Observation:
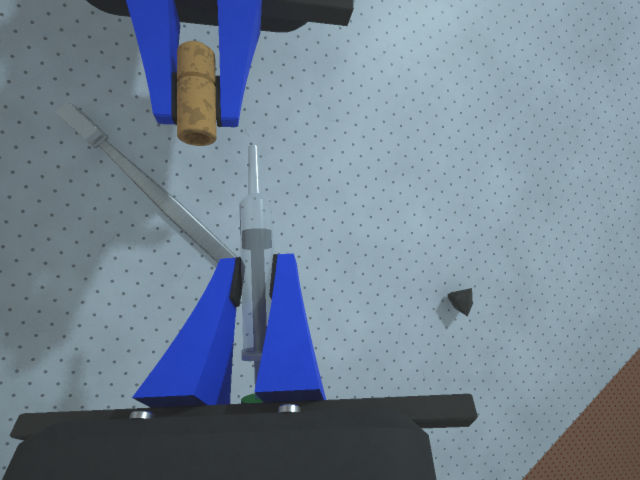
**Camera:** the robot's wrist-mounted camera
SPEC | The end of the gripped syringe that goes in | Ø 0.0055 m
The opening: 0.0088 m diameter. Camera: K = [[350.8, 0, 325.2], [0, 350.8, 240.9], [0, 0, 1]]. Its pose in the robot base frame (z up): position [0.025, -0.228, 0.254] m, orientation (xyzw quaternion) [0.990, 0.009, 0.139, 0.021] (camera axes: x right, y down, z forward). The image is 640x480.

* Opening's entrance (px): (197, 138)
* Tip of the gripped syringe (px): (253, 147)
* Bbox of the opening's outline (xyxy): [183, 132, 210, 144]
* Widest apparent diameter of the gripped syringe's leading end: 12 px
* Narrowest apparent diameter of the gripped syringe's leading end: 5 px
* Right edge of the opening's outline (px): (210, 139)
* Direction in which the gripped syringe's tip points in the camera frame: [-0.06, -0.98, 0.16]
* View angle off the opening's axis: 64.7°
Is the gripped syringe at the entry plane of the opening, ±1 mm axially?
Yes
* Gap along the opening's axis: 0.2 mm
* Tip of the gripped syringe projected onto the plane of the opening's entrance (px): (253, 147)
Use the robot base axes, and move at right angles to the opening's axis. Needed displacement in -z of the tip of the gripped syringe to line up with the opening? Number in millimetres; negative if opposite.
-4.7
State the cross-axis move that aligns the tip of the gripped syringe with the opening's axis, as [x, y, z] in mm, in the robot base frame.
[-19.7, 0.5, 4.7]
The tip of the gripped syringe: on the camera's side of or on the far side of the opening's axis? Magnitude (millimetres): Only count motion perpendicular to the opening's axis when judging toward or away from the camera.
Far side, 5.0 mm
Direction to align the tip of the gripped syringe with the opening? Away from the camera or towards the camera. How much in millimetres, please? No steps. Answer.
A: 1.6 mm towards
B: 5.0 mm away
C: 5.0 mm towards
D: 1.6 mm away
C
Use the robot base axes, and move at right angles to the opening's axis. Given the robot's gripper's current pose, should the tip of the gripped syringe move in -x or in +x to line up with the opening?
-x
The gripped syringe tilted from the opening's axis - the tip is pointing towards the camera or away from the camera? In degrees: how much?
0.0°
